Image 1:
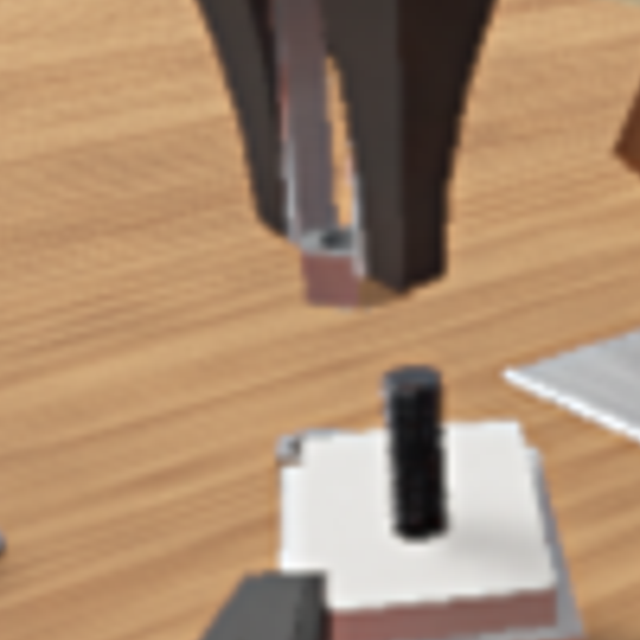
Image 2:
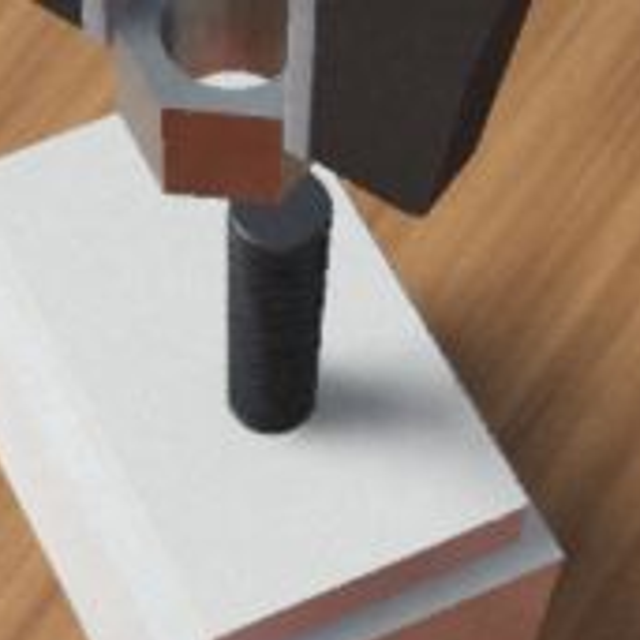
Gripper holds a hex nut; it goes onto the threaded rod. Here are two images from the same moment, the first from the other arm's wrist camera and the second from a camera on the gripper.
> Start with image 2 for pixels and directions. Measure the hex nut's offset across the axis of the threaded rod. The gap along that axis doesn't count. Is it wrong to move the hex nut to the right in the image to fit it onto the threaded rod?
No

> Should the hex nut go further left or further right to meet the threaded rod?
right

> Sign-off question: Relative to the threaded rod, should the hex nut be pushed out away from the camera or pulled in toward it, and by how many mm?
Out away from the camera, 4 mm

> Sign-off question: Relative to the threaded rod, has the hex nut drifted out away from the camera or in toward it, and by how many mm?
In toward the camera, 4 mm
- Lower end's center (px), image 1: (358, 293)
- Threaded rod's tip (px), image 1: (411, 375)
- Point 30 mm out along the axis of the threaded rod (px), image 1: (394, 63)
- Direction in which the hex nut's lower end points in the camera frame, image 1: [-0.02, 0.96, 0.26]
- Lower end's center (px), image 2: (230, 125)
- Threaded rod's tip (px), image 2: (280, 203)
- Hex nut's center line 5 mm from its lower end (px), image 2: (232, 32)
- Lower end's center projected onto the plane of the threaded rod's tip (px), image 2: (228, 268)
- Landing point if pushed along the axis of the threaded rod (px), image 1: (364, 389)

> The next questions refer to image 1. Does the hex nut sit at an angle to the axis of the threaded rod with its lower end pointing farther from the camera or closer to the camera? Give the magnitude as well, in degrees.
Closer, 1.8 deg

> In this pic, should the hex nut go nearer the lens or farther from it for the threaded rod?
Farther

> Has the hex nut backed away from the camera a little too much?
No
